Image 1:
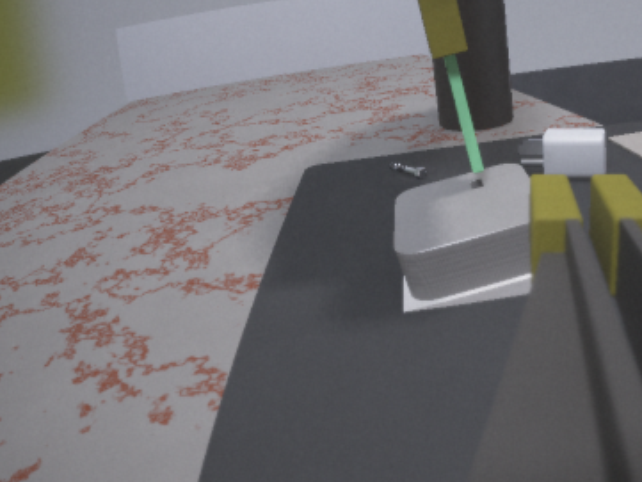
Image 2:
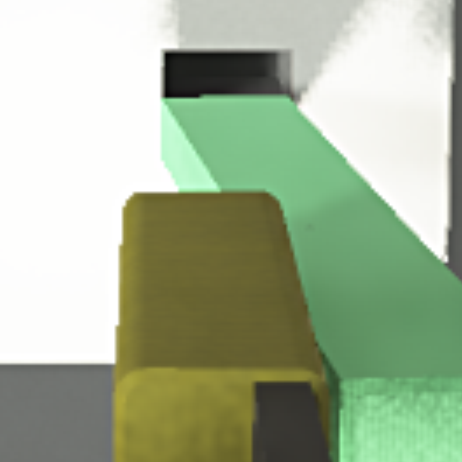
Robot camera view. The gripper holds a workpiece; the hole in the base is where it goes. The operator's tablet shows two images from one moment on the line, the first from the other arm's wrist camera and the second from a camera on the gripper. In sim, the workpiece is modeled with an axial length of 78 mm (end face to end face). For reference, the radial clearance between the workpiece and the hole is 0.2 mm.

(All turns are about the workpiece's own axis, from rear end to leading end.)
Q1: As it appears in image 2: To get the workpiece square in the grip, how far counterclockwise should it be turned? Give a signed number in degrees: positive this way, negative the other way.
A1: 0
